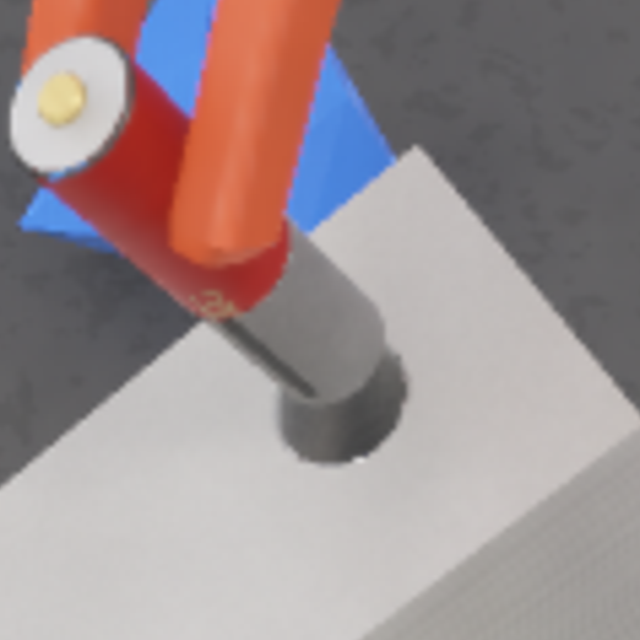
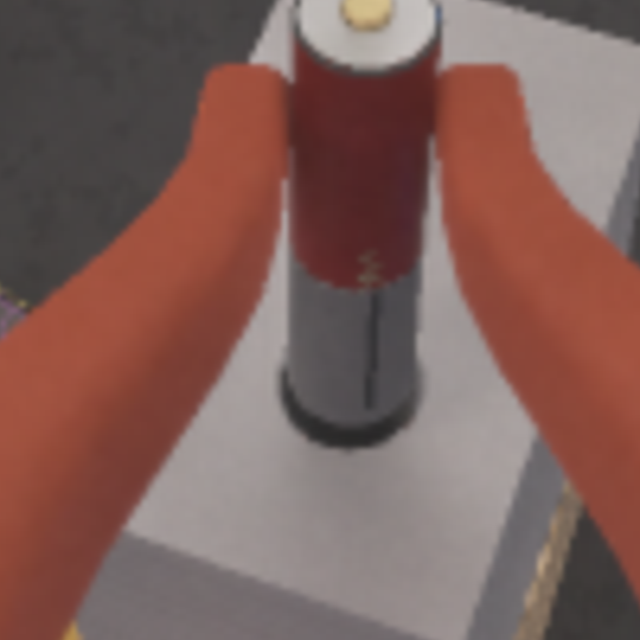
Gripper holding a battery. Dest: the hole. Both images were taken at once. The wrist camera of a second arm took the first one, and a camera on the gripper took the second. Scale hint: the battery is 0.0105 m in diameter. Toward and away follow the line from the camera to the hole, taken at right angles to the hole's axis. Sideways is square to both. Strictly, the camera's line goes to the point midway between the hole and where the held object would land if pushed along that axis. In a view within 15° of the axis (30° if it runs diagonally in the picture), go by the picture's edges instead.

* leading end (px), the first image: (331, 348)
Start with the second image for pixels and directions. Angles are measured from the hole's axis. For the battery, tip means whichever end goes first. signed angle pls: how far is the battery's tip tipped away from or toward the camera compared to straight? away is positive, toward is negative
-7°
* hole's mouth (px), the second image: (350, 381)
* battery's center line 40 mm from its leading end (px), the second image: (365, 53)
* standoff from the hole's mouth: 5.9 mm
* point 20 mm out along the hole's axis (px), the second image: (347, 266)
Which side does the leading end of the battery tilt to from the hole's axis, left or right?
left
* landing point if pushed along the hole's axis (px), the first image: (352, 379)
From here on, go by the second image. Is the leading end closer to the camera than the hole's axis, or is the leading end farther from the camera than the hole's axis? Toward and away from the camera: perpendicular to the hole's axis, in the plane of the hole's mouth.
closer
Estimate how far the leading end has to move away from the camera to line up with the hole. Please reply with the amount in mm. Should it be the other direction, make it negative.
2.1
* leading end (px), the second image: (350, 373)
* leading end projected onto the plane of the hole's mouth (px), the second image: (351, 404)
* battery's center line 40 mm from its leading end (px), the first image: (96, 131)
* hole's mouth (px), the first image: (339, 400)
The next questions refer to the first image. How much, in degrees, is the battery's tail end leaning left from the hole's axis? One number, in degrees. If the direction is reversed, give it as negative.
7
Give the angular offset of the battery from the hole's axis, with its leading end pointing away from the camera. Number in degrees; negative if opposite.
1
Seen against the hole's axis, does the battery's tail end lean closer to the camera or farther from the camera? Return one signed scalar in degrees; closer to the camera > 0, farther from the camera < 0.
1
